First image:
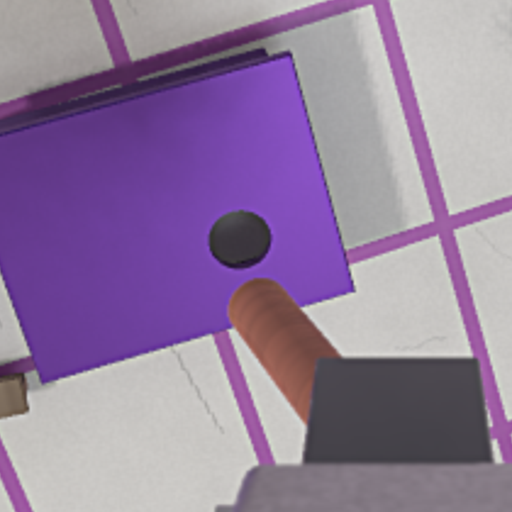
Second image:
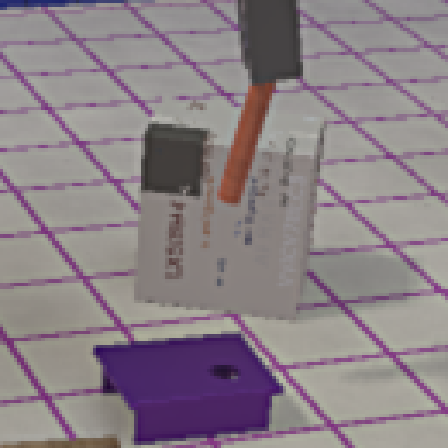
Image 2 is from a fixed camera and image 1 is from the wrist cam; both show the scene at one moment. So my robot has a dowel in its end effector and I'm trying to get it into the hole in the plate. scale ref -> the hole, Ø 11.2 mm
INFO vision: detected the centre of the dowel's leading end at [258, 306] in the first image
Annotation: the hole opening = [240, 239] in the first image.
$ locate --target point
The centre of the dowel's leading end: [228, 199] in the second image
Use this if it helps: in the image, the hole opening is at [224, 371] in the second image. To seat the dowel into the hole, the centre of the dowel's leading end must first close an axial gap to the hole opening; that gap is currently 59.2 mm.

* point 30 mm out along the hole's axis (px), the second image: [231, 293]
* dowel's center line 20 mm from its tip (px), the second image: [245, 143]
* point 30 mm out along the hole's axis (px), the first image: [256, 305]
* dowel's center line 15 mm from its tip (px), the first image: [293, 351]
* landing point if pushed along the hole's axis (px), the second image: [214, 356]
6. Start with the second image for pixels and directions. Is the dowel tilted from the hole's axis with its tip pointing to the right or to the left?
left
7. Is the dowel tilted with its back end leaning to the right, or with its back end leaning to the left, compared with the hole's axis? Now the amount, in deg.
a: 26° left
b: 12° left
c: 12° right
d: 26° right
c
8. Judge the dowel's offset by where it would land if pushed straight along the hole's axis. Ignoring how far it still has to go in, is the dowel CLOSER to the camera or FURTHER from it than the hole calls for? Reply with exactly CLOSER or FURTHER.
FURTHER
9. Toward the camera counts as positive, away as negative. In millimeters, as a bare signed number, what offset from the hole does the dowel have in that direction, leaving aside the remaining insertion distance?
-11.6
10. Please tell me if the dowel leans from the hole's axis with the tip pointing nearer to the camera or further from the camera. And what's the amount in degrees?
1° nearer
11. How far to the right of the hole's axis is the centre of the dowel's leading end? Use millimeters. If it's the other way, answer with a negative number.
-4.0
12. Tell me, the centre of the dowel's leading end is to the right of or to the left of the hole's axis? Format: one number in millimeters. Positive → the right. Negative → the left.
-4.0
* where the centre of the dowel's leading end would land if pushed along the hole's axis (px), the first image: [225, 175]
